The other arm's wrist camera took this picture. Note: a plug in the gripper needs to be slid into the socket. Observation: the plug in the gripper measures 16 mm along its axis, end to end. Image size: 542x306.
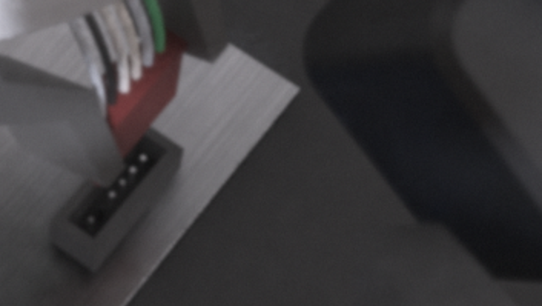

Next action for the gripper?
It's lined up and straight, so slide it straight in.
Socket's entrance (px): (117, 184)
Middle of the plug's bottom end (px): (124, 131)
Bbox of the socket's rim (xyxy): [66, 131, 168, 239]
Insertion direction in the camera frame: [-0.01, 0.51, 0.86]
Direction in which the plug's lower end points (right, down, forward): [-0.01, 0.51, 0.86]
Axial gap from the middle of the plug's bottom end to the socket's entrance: 18.6 mm
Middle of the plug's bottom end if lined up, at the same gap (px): (124, 132)
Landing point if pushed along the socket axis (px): (117, 183)
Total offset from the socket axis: 0.1 mm
